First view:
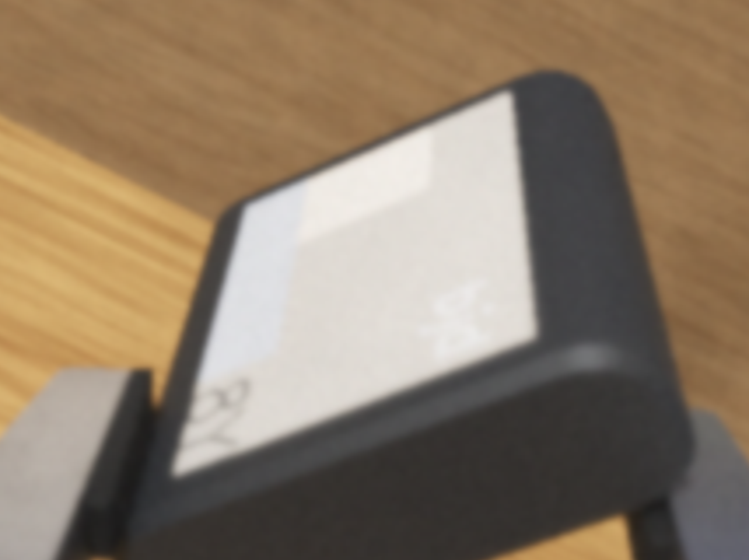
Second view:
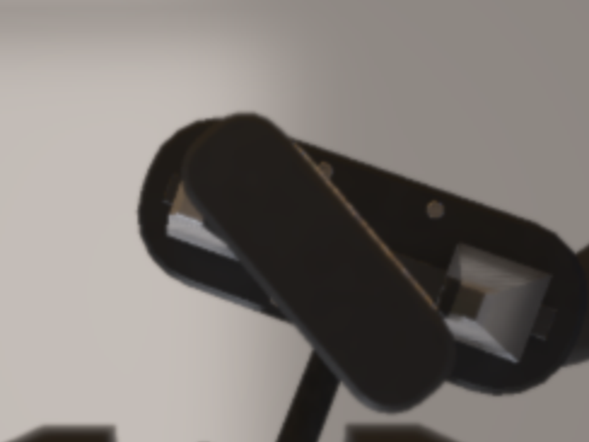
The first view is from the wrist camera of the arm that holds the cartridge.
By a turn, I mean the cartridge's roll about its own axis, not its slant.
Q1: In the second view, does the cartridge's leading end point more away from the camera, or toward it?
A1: toward
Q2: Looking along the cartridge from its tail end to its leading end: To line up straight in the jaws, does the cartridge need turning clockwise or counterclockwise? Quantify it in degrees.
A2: clockwise, 29.8°
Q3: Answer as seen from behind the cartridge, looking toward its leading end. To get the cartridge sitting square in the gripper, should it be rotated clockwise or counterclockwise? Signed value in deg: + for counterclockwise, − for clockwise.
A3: -29.8
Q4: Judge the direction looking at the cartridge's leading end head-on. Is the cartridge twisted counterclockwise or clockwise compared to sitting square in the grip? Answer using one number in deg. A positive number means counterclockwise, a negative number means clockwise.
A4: -29.8
